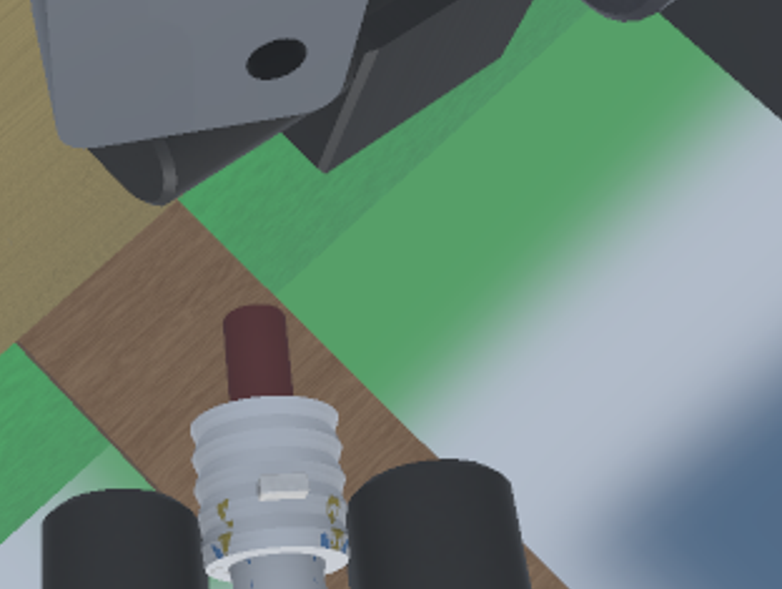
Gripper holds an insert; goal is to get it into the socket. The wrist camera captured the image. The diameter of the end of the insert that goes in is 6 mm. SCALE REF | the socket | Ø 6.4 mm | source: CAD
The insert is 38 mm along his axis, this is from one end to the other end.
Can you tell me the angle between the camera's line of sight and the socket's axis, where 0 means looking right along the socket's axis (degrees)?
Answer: 54.9
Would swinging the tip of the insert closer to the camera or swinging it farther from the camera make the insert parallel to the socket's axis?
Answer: closer
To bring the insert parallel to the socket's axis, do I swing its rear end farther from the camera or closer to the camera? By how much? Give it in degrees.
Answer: 3.4° farther
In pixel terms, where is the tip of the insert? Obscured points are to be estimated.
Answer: (253, 318)
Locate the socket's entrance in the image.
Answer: (276, 59)
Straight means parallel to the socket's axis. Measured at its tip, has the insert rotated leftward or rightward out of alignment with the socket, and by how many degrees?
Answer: Rightward, 8.0°
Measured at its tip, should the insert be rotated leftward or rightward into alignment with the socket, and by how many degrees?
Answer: Leftward, 8.0°
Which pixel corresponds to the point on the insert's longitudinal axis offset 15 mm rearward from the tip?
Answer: (267, 466)
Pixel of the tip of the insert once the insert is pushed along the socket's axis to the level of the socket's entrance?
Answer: (193, 83)
